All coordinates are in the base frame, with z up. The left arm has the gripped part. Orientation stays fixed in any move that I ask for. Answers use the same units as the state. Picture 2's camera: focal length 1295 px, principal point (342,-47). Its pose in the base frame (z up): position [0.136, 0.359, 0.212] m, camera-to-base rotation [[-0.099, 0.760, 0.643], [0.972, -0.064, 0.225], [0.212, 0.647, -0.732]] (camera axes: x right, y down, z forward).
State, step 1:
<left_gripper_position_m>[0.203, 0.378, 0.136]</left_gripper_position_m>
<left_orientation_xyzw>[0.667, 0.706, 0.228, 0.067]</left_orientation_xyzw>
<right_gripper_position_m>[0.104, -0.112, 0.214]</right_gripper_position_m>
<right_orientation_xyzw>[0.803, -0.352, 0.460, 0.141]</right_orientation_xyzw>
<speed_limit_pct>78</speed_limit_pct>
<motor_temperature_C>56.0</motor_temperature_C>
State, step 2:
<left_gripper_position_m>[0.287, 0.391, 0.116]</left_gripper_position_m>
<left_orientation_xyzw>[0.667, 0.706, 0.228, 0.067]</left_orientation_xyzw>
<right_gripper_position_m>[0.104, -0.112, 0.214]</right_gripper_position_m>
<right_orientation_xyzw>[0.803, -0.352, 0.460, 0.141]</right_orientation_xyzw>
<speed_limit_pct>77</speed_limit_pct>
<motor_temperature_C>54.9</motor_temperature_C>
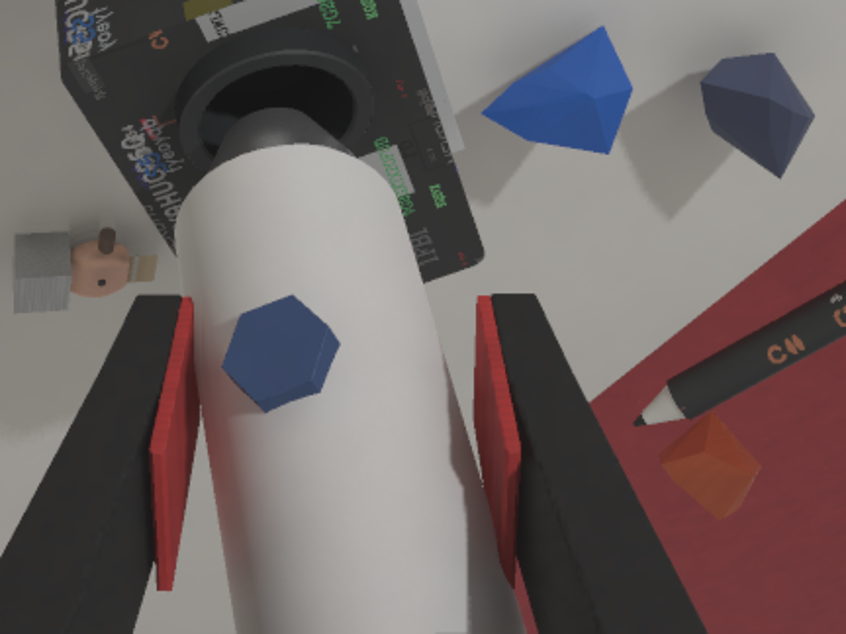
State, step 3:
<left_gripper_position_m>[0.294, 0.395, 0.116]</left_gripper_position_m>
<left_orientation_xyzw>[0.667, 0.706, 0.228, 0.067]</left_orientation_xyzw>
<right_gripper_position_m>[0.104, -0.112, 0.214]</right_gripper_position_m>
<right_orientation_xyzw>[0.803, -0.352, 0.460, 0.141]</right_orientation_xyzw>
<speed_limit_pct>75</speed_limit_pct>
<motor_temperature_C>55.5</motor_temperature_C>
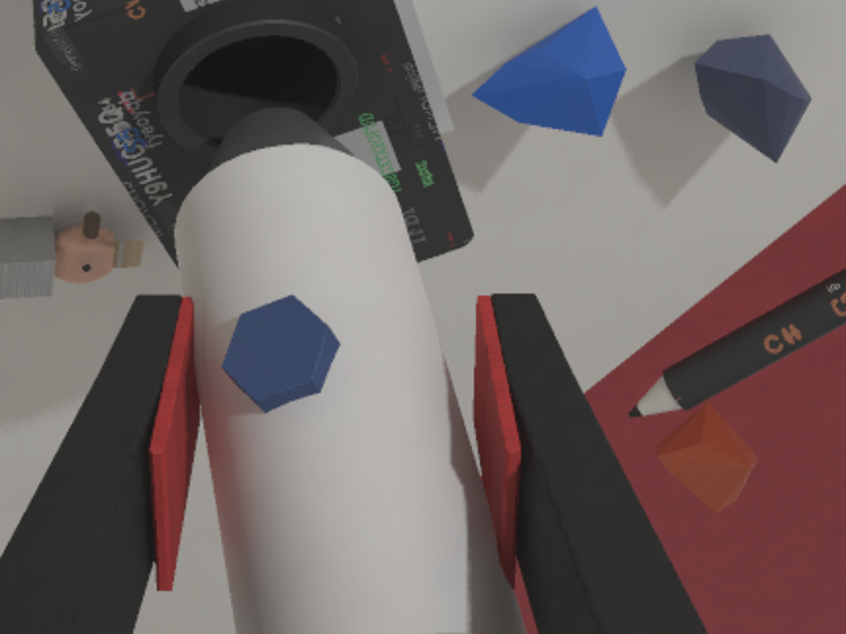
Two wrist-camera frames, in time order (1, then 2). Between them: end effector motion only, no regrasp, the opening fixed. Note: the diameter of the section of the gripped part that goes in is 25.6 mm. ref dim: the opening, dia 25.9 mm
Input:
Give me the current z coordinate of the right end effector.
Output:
0.214
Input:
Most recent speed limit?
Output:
75%
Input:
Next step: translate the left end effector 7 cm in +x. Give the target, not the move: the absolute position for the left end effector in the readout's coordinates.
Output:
[0.364, 0.395, 0.116]
